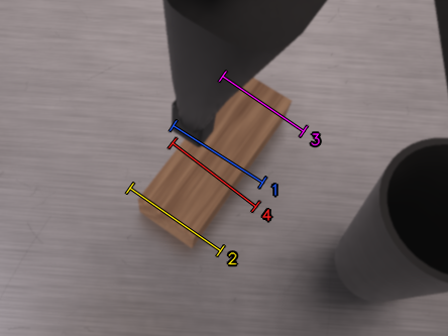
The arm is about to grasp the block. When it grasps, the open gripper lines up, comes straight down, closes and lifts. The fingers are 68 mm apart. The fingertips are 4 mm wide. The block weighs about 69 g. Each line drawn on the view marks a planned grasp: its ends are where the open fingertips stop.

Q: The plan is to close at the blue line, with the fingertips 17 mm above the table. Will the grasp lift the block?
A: Yes.
